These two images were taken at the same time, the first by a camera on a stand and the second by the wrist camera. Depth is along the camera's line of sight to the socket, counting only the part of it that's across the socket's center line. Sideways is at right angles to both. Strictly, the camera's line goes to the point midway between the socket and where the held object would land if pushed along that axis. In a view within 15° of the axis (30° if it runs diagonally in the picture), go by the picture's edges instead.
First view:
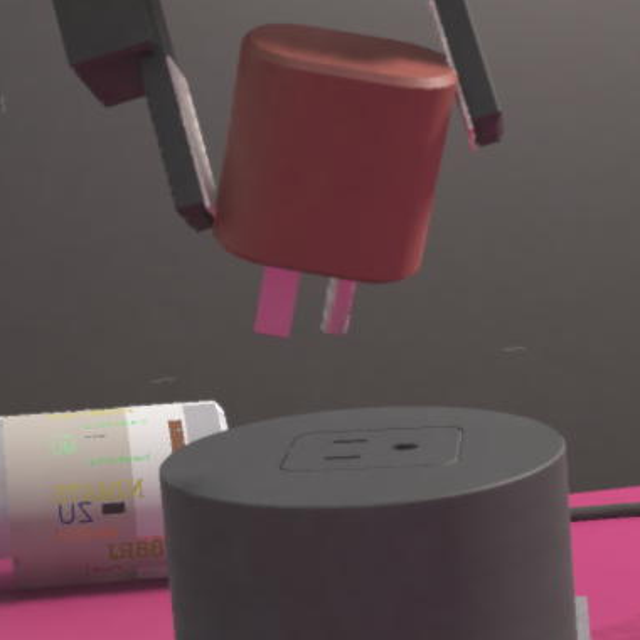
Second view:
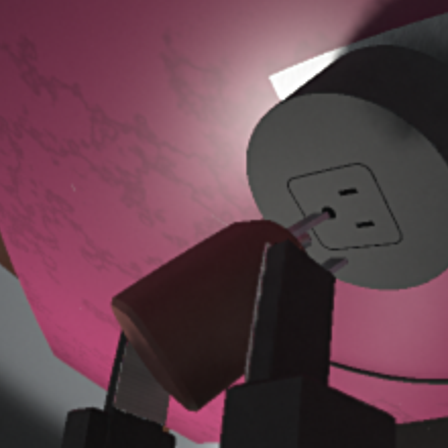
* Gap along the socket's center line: 26 mm
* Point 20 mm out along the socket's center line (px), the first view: (364, 344)
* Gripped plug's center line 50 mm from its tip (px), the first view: (348, 65)
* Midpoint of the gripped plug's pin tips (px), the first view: (301, 326)
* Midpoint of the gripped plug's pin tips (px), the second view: (319, 237)

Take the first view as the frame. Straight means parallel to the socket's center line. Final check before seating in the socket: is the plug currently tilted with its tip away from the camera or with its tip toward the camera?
It is tilted with its tip 14° away from the camera.

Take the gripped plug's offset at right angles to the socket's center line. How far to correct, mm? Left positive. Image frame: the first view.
-11 mm

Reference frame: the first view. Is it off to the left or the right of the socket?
left
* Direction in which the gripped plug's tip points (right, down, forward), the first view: [-0.13, 0.91, 0.39]
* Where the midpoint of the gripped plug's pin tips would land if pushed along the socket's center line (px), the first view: (313, 461)
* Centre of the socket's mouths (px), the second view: (343, 210)

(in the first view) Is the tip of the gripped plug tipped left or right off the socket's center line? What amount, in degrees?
Left, 14 deg

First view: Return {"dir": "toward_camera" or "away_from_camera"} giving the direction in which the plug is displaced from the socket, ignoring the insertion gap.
{"dir": "toward_camera"}
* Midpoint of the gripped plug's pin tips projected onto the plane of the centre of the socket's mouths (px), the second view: (359, 183)
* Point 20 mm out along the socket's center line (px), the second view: (314, 251)
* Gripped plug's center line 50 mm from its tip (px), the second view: (155, 348)
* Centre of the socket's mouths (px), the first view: (373, 448)
